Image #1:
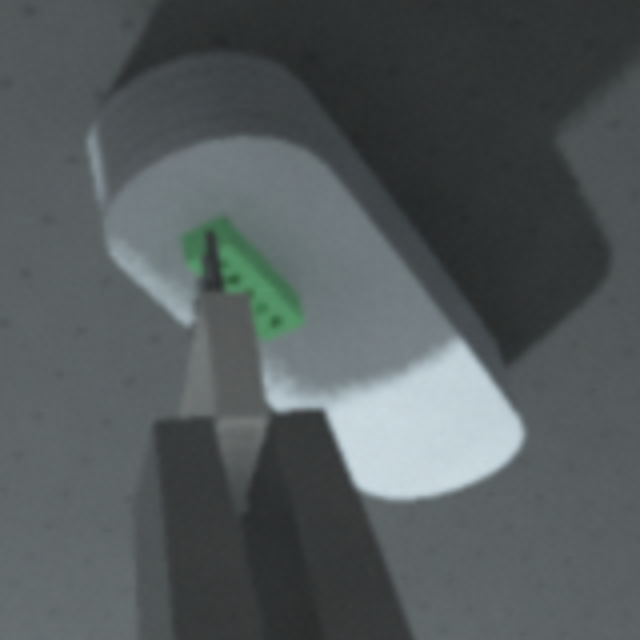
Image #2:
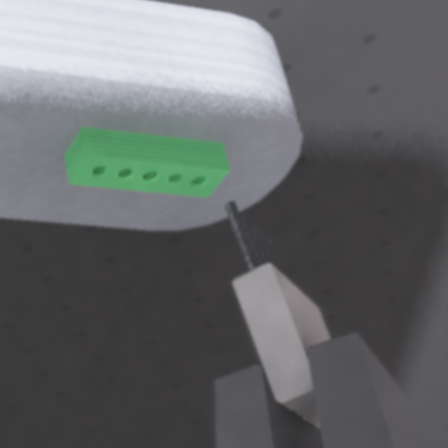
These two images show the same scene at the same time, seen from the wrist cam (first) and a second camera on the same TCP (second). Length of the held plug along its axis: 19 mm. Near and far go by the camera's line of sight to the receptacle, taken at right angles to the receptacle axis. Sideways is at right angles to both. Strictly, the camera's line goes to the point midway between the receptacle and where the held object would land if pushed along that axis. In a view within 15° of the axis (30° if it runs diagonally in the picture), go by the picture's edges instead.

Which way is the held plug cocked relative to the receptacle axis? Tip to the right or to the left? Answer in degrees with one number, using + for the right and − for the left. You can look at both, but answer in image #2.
-5
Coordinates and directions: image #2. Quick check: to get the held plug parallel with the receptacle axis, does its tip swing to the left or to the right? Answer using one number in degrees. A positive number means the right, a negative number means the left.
5
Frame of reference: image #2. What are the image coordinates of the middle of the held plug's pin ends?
(249, 223)
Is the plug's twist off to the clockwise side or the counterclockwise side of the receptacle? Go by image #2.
clockwise
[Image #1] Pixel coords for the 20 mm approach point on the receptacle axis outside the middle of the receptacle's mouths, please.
(291, 500)
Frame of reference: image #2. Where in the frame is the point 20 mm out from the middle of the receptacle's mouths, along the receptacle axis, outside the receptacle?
(195, 371)
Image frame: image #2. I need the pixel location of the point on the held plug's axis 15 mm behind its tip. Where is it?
(304, 366)
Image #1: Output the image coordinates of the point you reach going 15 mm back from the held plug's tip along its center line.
(223, 431)
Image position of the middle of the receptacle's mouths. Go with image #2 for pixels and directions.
(150, 177)
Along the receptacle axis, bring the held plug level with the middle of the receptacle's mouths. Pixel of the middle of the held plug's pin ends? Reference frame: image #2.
(239, 186)
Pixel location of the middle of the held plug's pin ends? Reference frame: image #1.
(202, 280)
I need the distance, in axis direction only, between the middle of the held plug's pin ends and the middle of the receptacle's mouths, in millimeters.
4.2 mm
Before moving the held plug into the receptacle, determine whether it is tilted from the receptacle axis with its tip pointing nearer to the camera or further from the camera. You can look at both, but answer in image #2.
nearer
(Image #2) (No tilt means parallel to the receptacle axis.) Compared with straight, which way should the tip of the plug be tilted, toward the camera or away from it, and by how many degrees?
Away from the camera, 4°
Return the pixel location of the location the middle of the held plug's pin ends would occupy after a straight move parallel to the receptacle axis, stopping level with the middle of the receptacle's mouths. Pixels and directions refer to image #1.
(194, 240)
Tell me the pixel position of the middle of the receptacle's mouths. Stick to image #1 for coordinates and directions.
(248, 294)
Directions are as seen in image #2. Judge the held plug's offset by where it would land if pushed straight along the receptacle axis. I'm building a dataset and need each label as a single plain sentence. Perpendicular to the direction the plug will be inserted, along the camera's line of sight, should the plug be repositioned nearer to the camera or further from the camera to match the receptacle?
It should be repositioned nearer to the camera.
